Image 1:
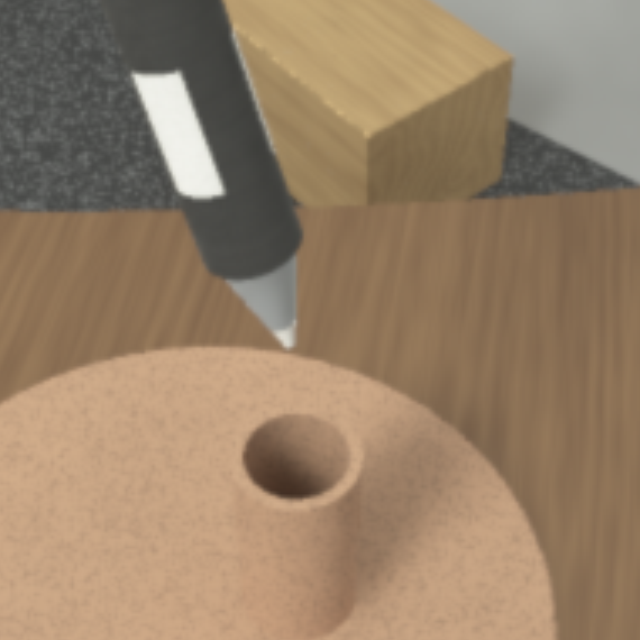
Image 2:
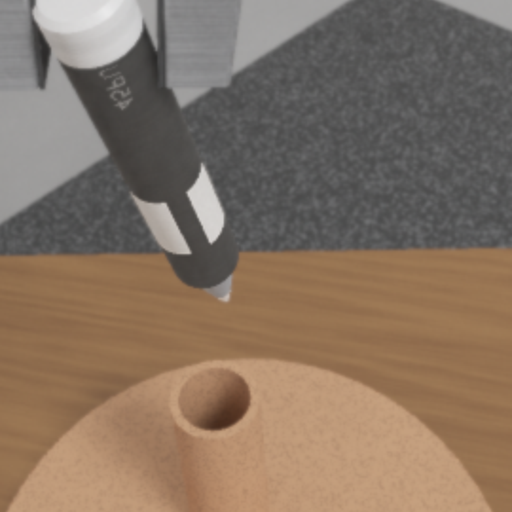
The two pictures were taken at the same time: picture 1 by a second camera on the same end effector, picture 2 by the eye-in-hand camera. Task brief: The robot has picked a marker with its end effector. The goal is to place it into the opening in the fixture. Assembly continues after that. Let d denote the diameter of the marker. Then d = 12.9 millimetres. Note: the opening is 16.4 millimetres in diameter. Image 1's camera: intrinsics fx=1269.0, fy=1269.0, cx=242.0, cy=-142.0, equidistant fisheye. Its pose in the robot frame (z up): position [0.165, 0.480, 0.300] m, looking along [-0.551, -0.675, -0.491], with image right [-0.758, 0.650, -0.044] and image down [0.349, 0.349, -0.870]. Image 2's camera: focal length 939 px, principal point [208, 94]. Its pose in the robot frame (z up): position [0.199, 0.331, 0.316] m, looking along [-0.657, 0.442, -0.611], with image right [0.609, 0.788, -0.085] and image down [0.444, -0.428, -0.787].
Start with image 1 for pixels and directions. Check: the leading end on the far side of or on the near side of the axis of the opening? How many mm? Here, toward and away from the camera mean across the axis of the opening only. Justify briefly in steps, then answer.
Image 1: leading end at [290, 344], opening at [296, 455]
Image 2: leading end at [225, 298], opening at [214, 398]
Let g be the gap along the axis, d the offset away from image 1's camera, and s the offset to the right in image 1
s ≈ -0.4 mm
In image 1 it looks 14.9 mm out along the axis: 0.55 g + 0.83 d = 14.9
In image 2 it looks 4.9 mm across the axis (right is positive): -0.99 d + 0.17 s = 4.9
Solving: g = 34.7 mm, d = -5.0 mm
Answer: Near side, 5.0 mm
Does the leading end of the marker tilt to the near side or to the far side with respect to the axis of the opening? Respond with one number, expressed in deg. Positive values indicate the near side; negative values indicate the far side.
8
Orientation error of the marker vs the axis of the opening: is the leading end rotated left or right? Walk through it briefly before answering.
Leading end at [290, 344]
50 mm back along its center line: [171, 28]
If it were straight, that would be at [280, 47]
The difference has a component of 111.2 px left
At about 9.24 px/mm, that's 111.2 / 9.24 = 12.0 mm
Its top leans asin(12.0 / 50) = 14° that way, so its leading end points right
Answer: Right
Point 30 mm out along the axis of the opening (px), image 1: [293, 336]
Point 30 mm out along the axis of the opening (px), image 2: [202, 312]
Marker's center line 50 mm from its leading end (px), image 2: [159, 162]
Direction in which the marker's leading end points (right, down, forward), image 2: [0.22, 0.60, 0.76]
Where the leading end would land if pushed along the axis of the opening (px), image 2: [237, 400]
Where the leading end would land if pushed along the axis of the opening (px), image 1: [294, 482]
